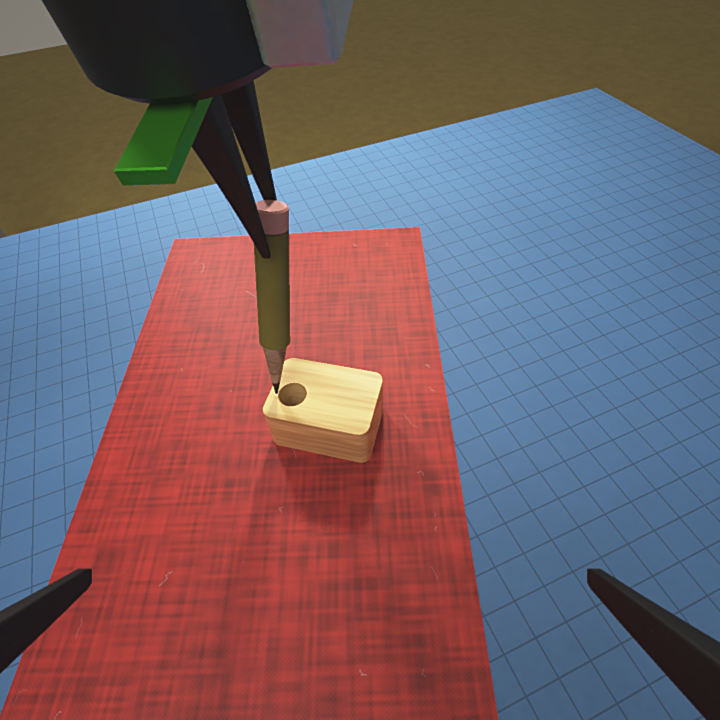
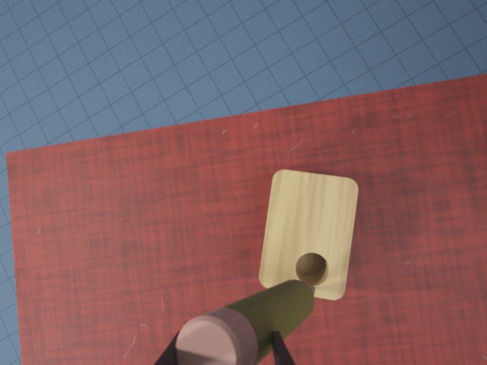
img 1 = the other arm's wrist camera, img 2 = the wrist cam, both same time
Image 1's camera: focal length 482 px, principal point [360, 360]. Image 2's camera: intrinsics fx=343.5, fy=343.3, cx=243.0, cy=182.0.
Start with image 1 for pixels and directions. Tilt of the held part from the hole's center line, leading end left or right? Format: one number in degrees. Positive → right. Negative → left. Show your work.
Leading end at [276, 393]
50 mm back along its center line: [274, 327]
If it were straight, that would be at [260, 341]
The difference has a component of 17.3 px right
At about 1.78 px/mm, that's 17.3 / 1.78 = 9.7 mm
Its tail end leans asin(9.7 / 50) = 11° that way, so its leading end points left
Final answer: -11

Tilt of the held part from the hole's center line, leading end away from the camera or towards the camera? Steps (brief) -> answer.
If it were straight, the held part would be seen about 37° from end-on
It's seen about 49° from end-on
Its tail end leans 49 - 37 = 12° away from the camera, so its leading end points towards the camera
Final answer: Towards

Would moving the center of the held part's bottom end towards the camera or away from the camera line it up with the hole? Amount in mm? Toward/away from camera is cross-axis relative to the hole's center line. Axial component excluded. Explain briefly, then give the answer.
Leading end at [276, 393], hole at [292, 394]
Gap along the axis ≈ 1.6 mm
Pushed straight in, it lands at [276, 394]
Its miss has a component of 4.3 px away from the camera
Scale that way ≈ 1.25 px/mm
Offset = 4.3 / 1.25 = 3.4 mm
Final answer: 3.4 mm towards

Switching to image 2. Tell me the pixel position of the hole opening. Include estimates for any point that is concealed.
[312, 269]

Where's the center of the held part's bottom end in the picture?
[313, 288]

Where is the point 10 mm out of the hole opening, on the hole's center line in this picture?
[313, 272]

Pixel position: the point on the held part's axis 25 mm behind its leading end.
[303, 294]

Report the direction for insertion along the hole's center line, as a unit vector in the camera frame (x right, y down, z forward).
[0.15, 0.05, 0.99]

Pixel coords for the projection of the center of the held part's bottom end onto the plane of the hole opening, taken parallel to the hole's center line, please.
[313, 287]
